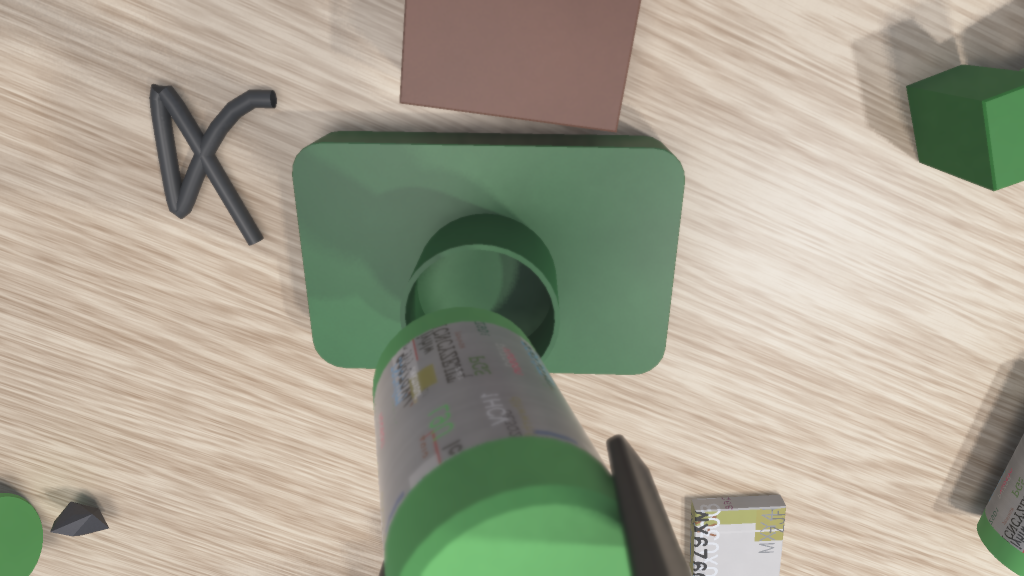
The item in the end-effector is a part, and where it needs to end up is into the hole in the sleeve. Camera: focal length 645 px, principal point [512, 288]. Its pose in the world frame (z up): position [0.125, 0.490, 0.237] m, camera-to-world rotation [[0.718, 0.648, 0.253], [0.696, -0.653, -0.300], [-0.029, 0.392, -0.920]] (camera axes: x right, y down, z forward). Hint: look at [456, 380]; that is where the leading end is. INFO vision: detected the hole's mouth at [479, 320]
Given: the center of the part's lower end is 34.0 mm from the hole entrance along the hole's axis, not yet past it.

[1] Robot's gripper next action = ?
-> Swing the part's back end 14° left and 5° to the far side, pivoting on its leading end. Shift the part 3.3 mm right and 2.0 mm to the near side. Then push it straight in.

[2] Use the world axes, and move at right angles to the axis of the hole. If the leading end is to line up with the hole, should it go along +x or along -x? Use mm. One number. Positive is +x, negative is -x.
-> 1.6

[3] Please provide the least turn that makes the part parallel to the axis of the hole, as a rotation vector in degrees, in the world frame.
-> [12, -9, 0]

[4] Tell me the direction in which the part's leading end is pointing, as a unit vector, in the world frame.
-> [-0.16, -0.21, -0.96]

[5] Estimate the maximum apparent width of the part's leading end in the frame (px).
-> 151 px

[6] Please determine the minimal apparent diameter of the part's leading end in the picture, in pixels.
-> 130 px

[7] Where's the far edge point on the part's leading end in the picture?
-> [446, 445]

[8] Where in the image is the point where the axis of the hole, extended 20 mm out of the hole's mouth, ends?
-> [474, 351]

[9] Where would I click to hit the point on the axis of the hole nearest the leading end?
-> [470, 376]

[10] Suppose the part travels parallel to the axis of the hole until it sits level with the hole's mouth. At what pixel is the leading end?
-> [468, 324]

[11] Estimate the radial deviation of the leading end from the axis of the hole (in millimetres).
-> 3.8 mm
